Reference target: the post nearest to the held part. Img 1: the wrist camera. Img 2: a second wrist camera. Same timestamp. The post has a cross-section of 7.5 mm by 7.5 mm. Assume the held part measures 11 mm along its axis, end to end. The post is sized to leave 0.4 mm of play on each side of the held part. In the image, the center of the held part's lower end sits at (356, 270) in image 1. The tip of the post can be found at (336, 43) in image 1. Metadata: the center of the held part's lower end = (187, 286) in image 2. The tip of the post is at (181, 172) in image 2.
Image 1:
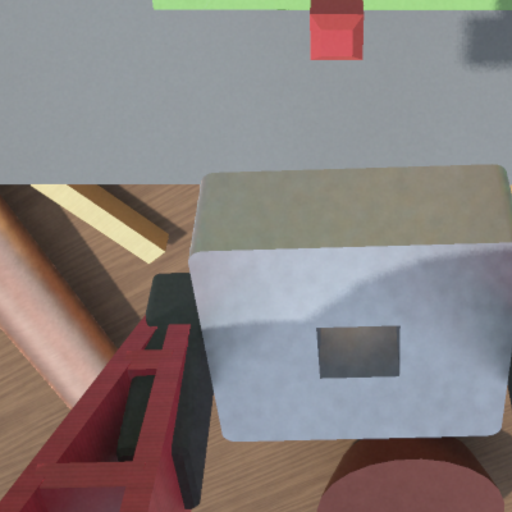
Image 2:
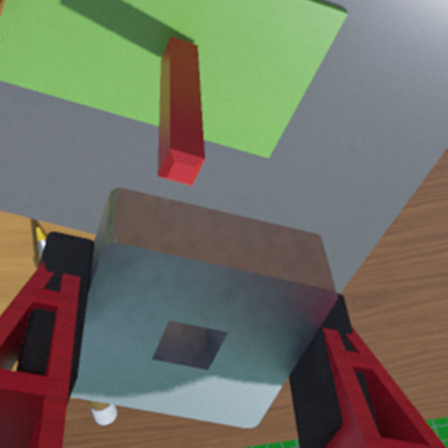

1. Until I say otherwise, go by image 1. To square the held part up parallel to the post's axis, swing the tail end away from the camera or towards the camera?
towards
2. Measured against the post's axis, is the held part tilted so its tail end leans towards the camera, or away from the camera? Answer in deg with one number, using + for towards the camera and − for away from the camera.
-2
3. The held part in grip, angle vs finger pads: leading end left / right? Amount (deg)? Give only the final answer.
0 deg
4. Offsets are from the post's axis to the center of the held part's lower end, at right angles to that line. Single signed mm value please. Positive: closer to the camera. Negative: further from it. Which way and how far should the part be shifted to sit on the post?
7.2
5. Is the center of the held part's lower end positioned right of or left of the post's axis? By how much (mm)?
1.8 mm right
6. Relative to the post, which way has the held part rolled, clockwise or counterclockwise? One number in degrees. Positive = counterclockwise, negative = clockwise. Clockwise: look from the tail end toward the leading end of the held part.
2
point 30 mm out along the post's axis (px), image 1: (338, 183)
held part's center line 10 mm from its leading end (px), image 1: (358, 343)
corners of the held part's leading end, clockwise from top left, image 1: (199, 171), (507, 161), (486, 353), (232, 360)
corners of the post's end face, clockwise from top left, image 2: (174, 161), (195, 167), (187, 183), (167, 177)
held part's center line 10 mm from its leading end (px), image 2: (189, 339)
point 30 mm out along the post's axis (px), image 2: (183, 286)
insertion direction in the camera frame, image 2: [0.00, -0.59, 0.80]
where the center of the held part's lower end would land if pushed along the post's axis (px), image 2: (183, 142)
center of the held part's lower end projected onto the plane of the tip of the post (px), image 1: (350, 85)
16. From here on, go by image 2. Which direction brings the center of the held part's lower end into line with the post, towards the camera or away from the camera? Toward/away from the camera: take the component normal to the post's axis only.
away
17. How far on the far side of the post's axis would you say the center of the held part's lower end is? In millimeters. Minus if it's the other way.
-7.4
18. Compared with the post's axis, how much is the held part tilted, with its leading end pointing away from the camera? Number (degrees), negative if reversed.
2
